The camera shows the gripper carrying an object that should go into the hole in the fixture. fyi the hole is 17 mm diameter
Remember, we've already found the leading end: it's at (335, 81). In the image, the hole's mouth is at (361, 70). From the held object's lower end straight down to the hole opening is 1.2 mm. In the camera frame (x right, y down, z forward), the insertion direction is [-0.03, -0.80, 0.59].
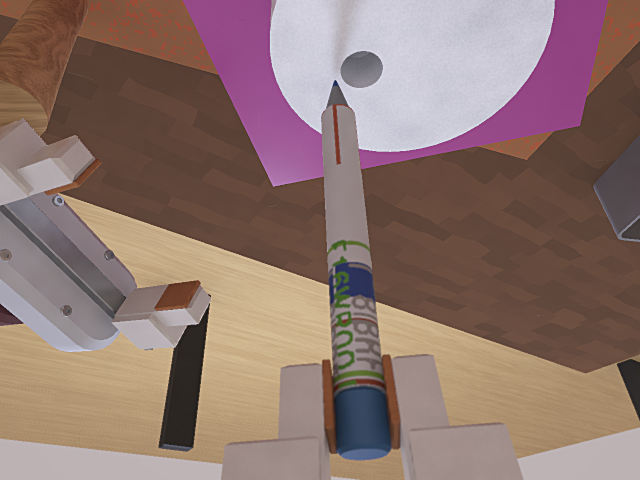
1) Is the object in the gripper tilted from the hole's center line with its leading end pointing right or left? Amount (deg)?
0°
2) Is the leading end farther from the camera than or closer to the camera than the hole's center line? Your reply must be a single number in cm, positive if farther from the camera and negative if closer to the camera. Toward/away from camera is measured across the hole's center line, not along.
0.27
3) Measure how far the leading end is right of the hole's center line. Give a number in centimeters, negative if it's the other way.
-1.10
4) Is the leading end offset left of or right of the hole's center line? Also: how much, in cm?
1.10 cm left
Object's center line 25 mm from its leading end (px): (338, 122)
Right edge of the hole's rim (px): (382, 67)
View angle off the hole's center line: 35°
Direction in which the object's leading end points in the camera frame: [-0.03, -0.80, 0.60]
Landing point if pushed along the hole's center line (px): (335, 79)
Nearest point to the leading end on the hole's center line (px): (361, 72)
